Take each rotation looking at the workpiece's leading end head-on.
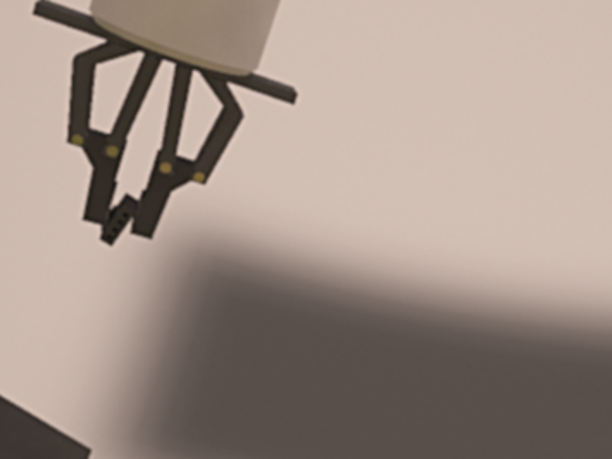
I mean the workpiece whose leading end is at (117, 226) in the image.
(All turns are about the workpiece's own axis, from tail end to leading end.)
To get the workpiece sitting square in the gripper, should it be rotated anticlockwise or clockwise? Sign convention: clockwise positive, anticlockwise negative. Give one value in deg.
-17
